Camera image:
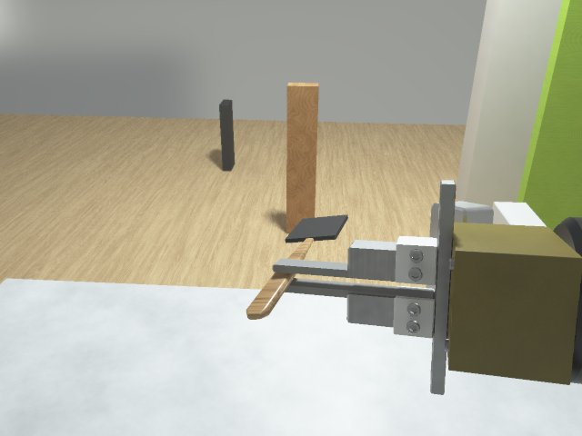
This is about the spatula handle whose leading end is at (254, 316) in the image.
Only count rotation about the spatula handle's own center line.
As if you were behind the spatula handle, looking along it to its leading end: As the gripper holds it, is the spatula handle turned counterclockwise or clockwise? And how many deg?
8.1 degrees clockwise
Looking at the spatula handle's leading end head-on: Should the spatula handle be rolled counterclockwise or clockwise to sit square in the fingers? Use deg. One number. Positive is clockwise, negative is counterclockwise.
8.1
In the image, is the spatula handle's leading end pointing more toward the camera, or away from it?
toward
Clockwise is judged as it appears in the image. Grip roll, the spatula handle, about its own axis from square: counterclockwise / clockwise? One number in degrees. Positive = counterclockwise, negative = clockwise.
8.1
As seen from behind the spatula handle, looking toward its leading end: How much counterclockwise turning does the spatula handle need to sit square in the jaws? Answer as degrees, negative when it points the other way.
8.1
